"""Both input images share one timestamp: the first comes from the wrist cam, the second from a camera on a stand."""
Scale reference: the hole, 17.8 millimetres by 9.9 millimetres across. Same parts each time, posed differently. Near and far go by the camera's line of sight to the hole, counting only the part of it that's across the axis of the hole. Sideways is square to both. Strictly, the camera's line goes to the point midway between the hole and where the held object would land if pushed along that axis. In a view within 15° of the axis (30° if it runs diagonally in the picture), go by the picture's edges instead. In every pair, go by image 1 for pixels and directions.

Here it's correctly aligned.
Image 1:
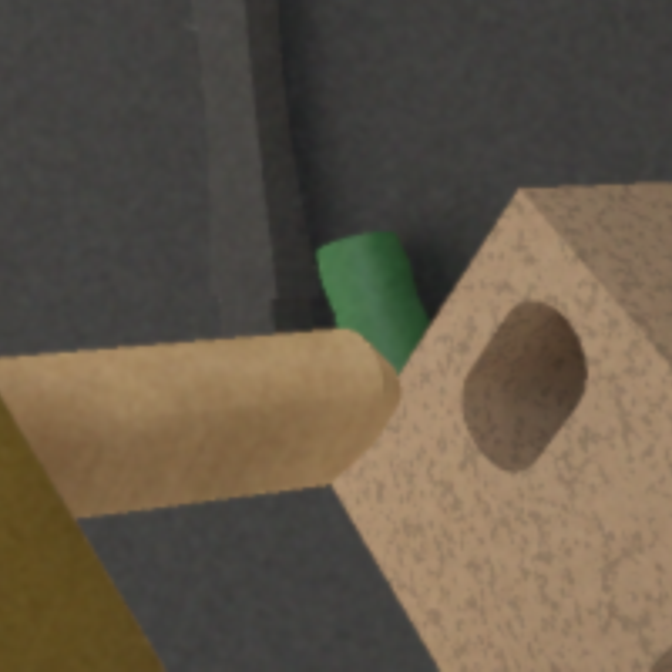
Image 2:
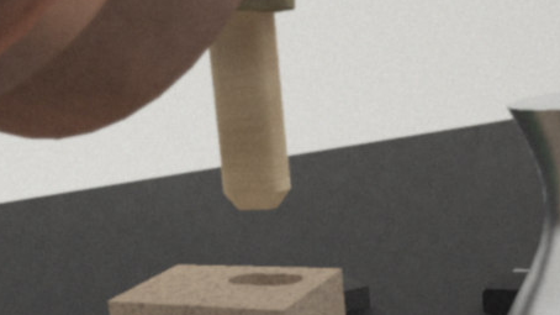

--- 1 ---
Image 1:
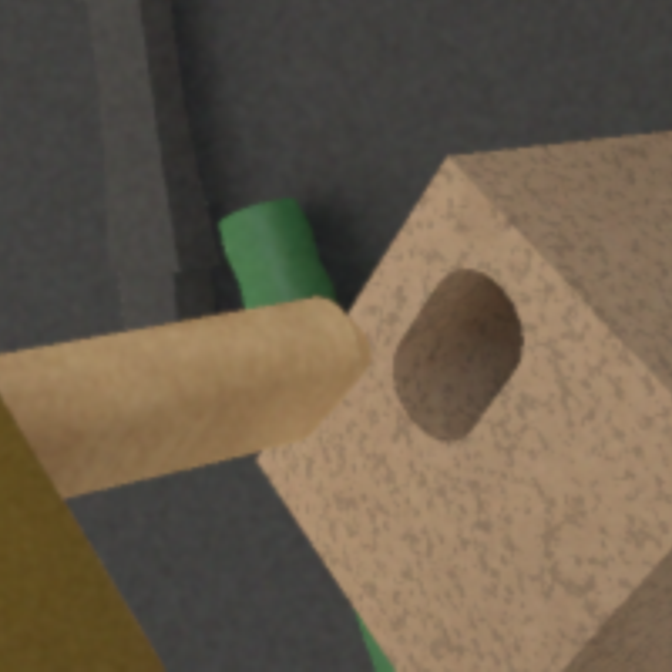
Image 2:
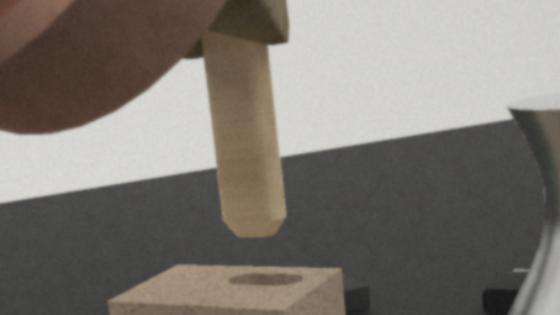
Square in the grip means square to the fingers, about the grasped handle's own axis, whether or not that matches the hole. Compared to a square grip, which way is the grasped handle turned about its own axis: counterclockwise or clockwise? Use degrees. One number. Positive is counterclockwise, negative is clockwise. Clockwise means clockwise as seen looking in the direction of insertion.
-5
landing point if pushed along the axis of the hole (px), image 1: (417,347)

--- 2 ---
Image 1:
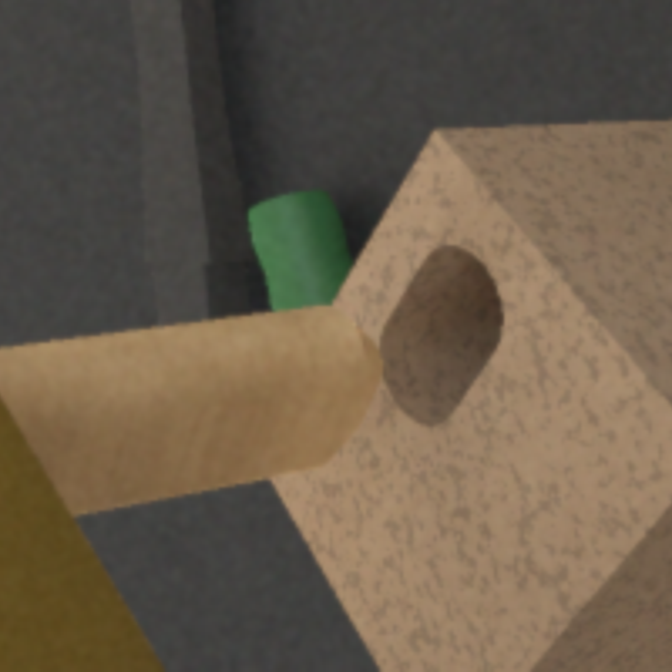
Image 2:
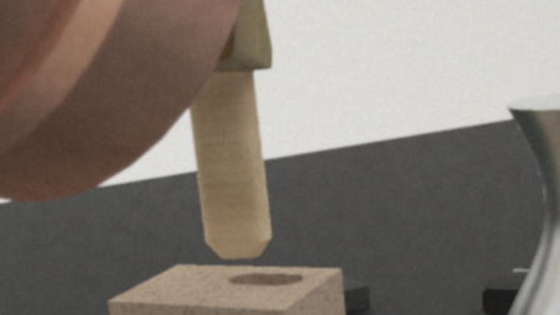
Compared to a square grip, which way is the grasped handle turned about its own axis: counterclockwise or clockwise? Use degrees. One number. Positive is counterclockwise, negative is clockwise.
8
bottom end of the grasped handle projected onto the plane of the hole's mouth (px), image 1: (402,375)
